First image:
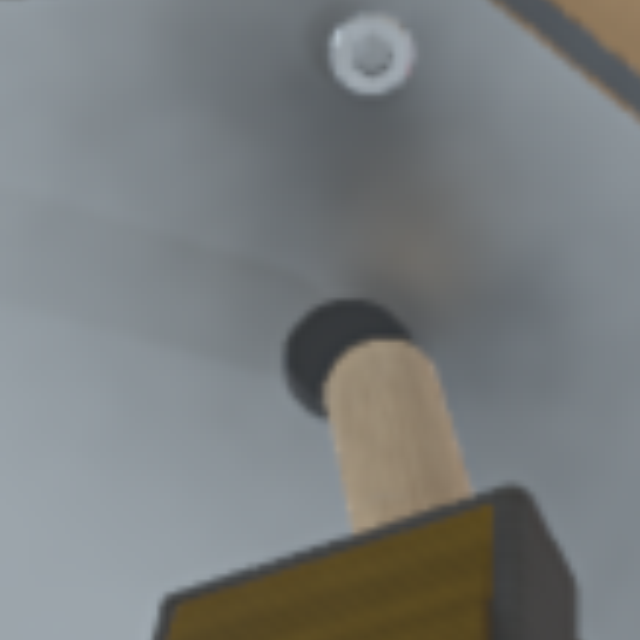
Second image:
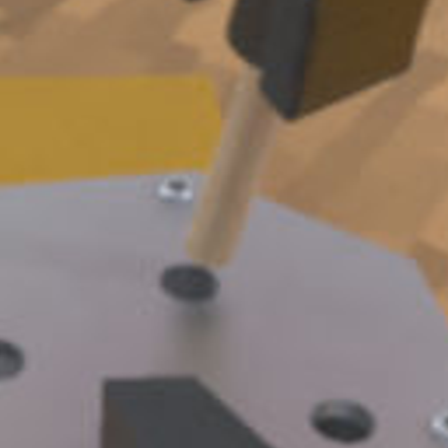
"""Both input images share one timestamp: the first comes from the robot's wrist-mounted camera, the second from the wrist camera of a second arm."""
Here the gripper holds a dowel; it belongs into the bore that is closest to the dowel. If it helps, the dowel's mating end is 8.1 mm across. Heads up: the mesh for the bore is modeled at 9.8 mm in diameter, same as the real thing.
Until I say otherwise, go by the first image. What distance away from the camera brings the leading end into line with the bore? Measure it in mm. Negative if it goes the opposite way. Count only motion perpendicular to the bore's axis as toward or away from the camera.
0.3

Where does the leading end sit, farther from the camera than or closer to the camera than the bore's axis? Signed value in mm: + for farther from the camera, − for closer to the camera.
-0.3

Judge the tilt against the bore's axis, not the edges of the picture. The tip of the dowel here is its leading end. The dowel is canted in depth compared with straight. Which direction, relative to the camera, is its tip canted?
Toward the camera

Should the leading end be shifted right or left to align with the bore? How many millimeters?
left, 2.4 mm

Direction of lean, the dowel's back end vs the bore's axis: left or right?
right

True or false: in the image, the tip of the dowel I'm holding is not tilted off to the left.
False
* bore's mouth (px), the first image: (348, 361)
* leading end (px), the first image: (382, 391)
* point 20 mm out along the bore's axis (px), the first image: (346, 475)
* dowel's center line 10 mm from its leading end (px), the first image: (399, 459)
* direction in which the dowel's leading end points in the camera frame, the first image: [-0.21, -0.25, 0.94]
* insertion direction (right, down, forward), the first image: [-0.11, -0.17, 0.98]
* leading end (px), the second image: (209, 250)
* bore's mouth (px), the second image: (189, 282)
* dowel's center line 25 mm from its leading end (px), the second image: (251, 130)
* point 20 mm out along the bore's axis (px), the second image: (205, 183)
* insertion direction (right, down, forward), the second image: [0.03, 0.72, 0.69]
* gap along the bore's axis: 6.5 mm
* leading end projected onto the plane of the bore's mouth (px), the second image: (203, 281)
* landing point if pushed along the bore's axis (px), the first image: (381, 357)
